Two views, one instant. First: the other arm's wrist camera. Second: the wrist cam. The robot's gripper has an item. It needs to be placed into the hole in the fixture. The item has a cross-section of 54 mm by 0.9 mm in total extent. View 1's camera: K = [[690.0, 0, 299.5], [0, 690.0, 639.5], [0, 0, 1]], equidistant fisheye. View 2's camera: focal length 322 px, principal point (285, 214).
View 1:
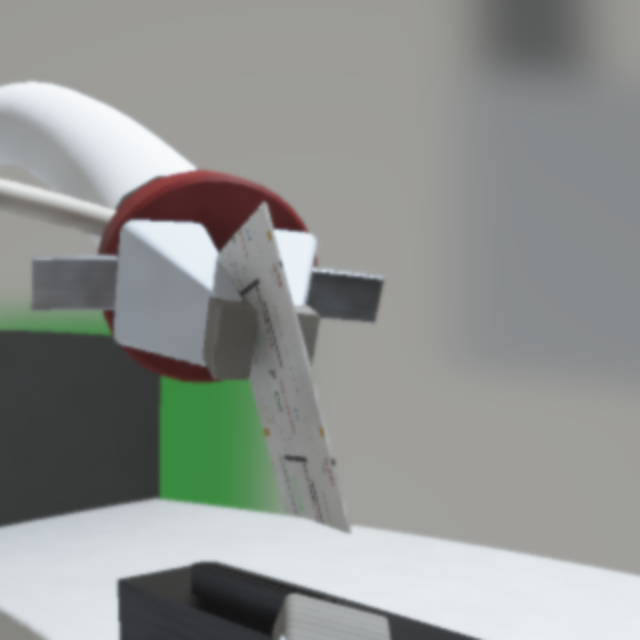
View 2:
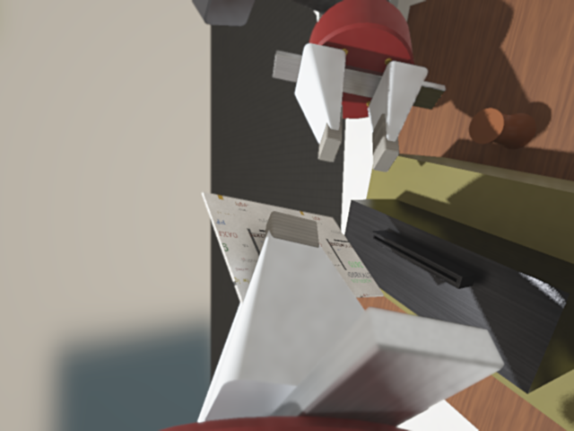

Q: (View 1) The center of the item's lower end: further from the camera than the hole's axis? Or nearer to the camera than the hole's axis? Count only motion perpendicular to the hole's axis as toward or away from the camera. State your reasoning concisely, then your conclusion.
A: View 1: tip at (314, 521), hole at (257, 578)
View 2: tip at (355, 253), hole at (409, 256)
Let g be the gap along the axis, d the offset away from view 1's camera, and s the offset to the right in view 1
s ≈ 16.5 mm
In view 1 it looks 17.0 mm out along the axis: 0.97 g + 0.25 d - 0.01 s = 17.0
In view 2 it looks -4.9 mm across the axis (down is positive): 0.97 d + 0.25 s = -4.9
Solving: g = 20.1 mm, d = -9.3 mm
So: Nearer
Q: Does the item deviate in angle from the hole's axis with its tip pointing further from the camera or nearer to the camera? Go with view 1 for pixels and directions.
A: Further
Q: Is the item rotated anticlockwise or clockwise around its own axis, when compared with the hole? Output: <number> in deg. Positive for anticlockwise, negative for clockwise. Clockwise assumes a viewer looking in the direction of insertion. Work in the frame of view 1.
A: -27
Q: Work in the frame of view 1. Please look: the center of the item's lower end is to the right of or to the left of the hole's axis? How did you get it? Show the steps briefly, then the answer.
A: Tip at (314, 521), hole at (257, 578)
Gap along the axis ≈ 20.2 mm
Pushed straight in, it lands at (311, 588)
Its miss has a component of 54.6 px to the right
Scale that way ≈ 3.31 px/mm
Offset = 54.6 / 3.31 = 16.5 mm
So: Right
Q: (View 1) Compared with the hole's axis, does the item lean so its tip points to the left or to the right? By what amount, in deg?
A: 17° right
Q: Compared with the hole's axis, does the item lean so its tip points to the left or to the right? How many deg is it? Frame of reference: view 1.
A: 17° right
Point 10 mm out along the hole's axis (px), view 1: (258, 547)
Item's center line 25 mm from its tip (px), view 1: (293, 438)
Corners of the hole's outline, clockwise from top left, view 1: (201, 563), (205, 562), (323, 597), (319, 598)
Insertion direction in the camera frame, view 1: [-0.04, 0.94, 0.34]
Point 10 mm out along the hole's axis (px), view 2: (395, 257)
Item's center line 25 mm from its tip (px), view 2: (325, 250)
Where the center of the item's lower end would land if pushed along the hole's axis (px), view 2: (382, 250)
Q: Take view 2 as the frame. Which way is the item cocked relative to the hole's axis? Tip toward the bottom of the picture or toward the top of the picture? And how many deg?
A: 6° down
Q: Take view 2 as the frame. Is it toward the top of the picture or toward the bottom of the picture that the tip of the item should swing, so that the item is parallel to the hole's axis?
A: Up
